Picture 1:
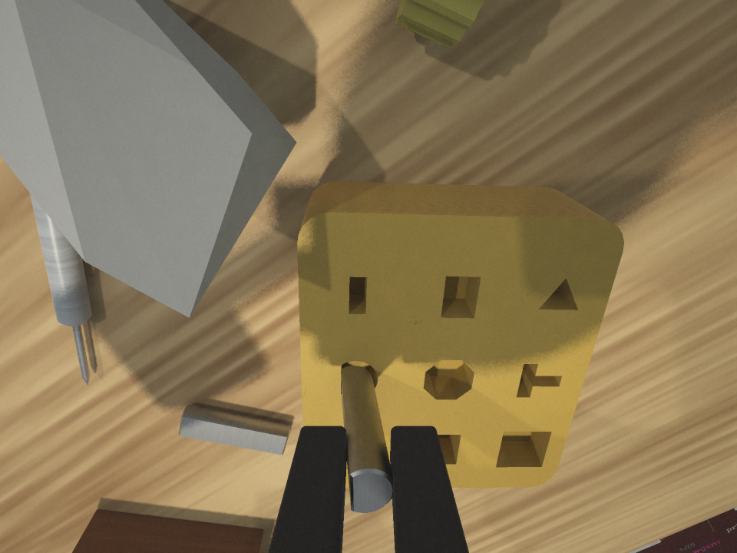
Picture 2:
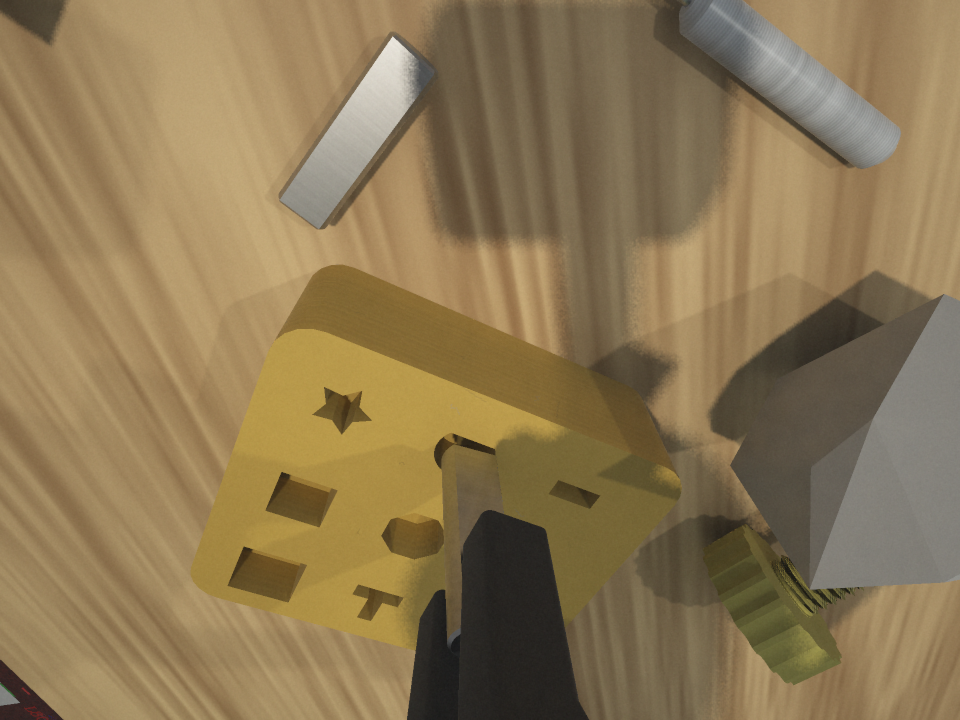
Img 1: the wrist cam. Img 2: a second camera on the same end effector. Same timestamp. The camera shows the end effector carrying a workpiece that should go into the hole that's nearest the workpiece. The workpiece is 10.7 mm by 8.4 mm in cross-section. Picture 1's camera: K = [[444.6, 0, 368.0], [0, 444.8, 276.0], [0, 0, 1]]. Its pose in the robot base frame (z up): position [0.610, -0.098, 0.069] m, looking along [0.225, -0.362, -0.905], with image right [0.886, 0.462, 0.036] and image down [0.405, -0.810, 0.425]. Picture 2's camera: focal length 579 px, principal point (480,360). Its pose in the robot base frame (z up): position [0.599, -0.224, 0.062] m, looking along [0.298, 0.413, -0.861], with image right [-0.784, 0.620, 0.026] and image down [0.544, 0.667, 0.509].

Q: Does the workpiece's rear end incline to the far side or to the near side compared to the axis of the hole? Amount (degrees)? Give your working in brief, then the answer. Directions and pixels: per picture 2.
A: Tip at (468,458)
10 mm back along its center line: (472,498)
If it were straight, that would be at (469,495)
The difference has a component of 4.1 px to the far side
At about 4.1 px/mm, that's 4.1 / 4.1 = 1.0 mm
Its rear end leans asin(1.0 / 10) = 6° that way, so its tip points to the near side
=> Far side, 6°
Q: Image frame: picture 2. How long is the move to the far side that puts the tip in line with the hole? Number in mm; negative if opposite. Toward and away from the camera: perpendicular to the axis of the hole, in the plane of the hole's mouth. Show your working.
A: Picture 2: tip at (468,458), hole at (464,454)
Picture 1: tip at (352,382), hole at (355,379)
Let g be the gap along the axis, d the offset away from picture 2's camera, and s the offset to the right in picture 2
s ≈ 0.8 mm
In picture 2 it looks 0.8 mm out along the axis: 0.64 g + 0.77 d = 0.8
In picture 1 it looks 0.6 mm out along the axis: 0.62 g - 0.32 d - 0.72 s = 0.6
Solving: g = 1.7 mm, d = -0.4 mm
=> 0.4
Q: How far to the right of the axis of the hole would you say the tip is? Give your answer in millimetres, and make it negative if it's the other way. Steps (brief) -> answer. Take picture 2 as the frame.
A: Tip at (468,458), hole at (464,454)
Gap along the axis ≈ 1.7 mm
Pushed straight in, it lands at (468,453)
Its miss has a component of 4.0 px right
Scale that way ≈ 5.06 px/mm
Offset = 4.0 / 5.06 = 0.8 mm
=> 0.8
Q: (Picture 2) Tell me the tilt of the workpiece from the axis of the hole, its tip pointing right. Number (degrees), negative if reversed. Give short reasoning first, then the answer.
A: Tip at (468,458)
10 mm back along its center line: (472,498)
If it were straight, that would be at (469,495)
The difference has a component of 2.9 px right
At about 5.54 px/mm, that's 2.9 / 5.54 = 0.5 mm
Its rear end leans asin(0.5 / 10) = 3° that way, so its tip points left
=> -3
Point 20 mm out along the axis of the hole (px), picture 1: (355,435)
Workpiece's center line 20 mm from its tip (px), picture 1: (359,433)
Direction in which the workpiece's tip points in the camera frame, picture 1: [-0.11, -0.34, 0.93]
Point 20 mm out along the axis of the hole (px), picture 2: (465,531)
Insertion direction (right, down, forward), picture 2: [-0.03, -0.51, 0.86]
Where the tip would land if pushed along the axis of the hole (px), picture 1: (352,378)
